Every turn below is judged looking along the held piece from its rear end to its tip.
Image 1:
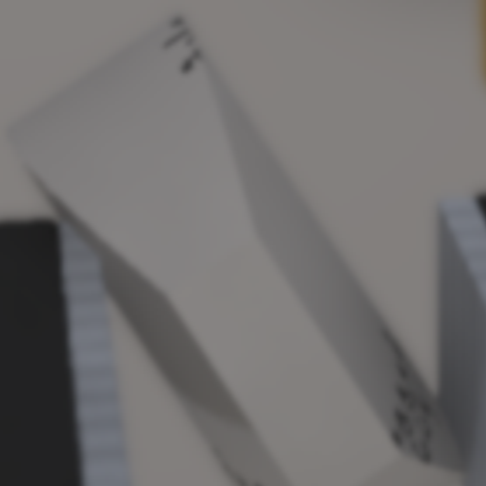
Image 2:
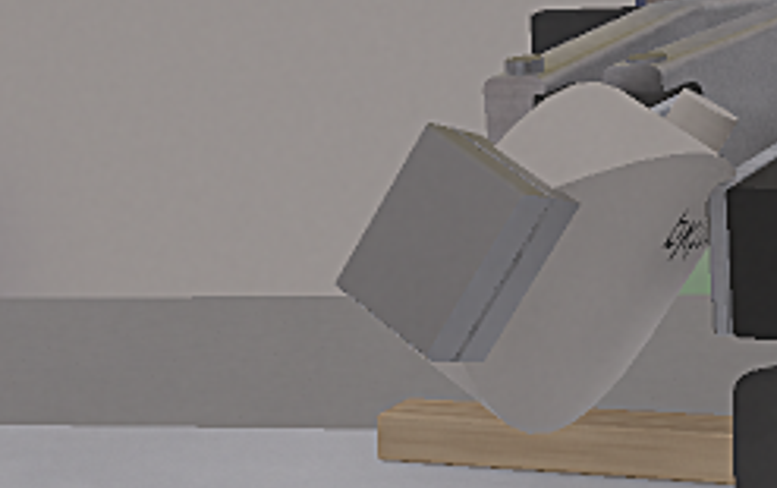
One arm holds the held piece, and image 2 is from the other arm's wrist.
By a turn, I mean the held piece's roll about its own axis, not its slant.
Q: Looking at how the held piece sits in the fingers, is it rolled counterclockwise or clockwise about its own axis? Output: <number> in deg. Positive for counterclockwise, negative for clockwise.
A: +30.5
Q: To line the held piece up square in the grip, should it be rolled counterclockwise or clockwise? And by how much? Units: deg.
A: clockwise, 30.5°
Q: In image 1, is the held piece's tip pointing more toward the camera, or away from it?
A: away
